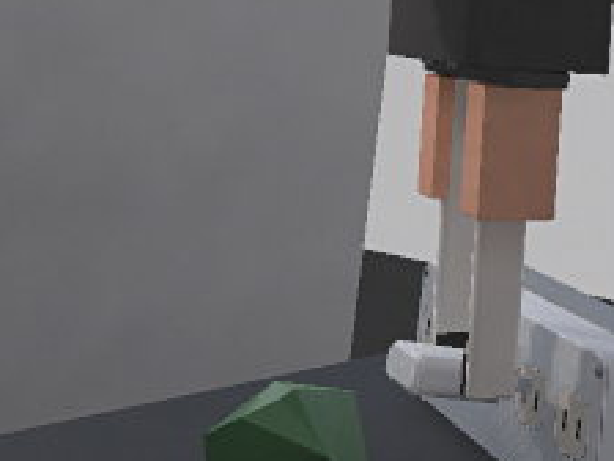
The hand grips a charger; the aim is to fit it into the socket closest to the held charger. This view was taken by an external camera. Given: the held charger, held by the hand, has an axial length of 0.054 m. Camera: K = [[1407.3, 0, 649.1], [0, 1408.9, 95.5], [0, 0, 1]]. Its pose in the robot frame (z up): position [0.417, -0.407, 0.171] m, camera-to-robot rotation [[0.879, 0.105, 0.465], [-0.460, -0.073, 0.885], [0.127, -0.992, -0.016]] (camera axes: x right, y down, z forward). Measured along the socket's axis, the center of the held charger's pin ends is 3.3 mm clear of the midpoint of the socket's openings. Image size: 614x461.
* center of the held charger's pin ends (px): x=524, y=381
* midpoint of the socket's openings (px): x=530, y=396
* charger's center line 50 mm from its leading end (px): x=410, y=367
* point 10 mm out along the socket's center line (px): x=507, y=396
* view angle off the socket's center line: 66°
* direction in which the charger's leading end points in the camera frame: [0.83, 0.22, 0.52]
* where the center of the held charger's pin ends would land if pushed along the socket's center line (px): x=531, y=382
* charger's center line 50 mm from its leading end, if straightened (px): x=404, y=380
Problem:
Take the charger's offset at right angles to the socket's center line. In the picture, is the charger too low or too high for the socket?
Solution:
It's too high in the picture.
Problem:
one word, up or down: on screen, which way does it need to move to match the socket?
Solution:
down
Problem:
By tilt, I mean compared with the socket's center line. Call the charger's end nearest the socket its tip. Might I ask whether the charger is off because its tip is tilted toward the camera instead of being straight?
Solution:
No
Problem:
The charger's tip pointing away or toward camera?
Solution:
away
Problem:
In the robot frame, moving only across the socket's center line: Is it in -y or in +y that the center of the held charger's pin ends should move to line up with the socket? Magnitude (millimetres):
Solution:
Hard to tell from this view: somewhere between 6.0 mm -y and 4.0 mm +y. A closer look or another angle would help.
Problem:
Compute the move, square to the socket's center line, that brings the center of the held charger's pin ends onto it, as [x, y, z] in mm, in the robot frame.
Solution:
[0.0, -0.5, -5.8]
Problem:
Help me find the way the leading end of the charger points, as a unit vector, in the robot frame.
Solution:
[0.99, 0.06, -0.12]
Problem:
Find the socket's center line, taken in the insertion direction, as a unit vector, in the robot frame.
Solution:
[1.00, 0.00, 0.00]
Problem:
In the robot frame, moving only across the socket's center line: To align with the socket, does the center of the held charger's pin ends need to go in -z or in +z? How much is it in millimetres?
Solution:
-z, 5.8 mm
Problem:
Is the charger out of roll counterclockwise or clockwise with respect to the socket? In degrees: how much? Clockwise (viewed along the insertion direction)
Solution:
Hard to tell from this view: probably between 12° clockwise and 24° counterclockwise. A closer look or another angle would help.
